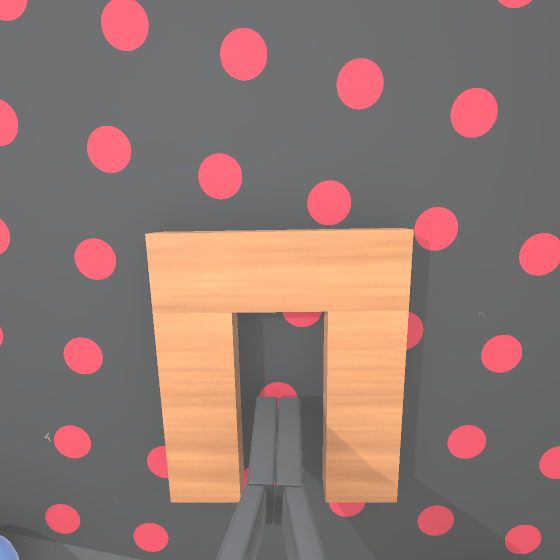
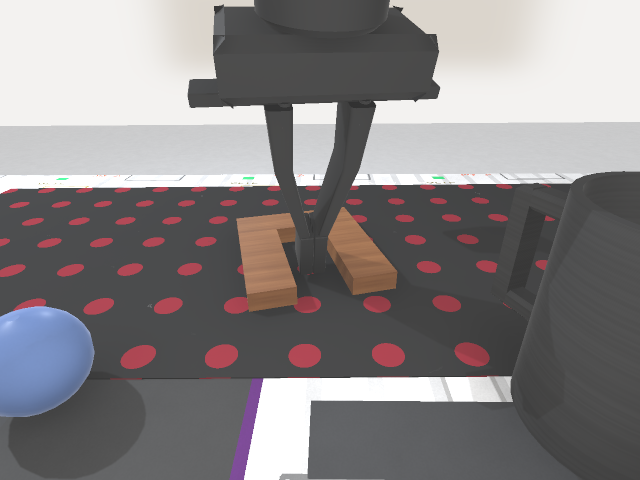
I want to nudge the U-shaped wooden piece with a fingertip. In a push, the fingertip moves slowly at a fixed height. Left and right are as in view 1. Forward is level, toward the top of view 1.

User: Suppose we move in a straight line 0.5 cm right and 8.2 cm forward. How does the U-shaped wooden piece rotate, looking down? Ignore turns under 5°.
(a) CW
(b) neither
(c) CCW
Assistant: b
